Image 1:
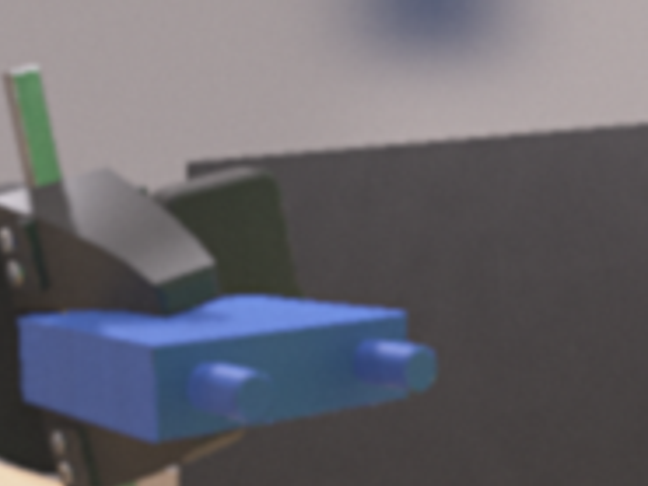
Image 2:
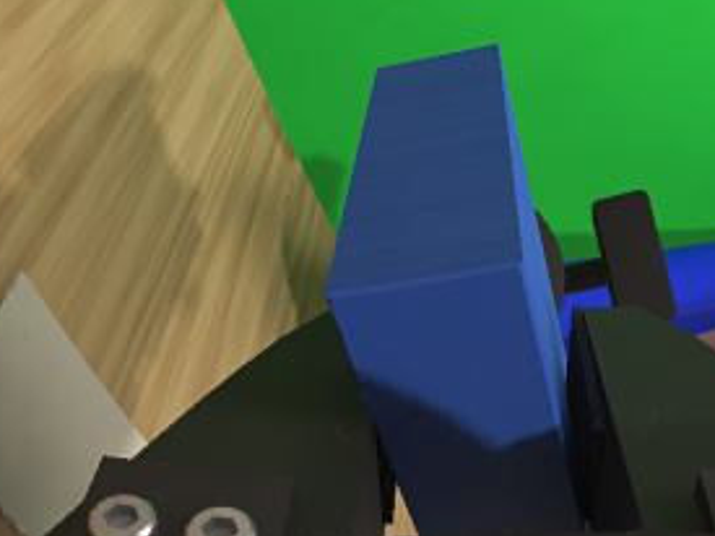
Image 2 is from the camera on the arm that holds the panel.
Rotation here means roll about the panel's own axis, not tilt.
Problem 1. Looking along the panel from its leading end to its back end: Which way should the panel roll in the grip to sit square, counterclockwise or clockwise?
Counterclockwise
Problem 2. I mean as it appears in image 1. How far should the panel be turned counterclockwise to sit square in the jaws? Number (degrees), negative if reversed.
12
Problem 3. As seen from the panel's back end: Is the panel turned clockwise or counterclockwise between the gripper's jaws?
Counterclockwise
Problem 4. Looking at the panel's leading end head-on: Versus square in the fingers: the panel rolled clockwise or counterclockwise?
Clockwise
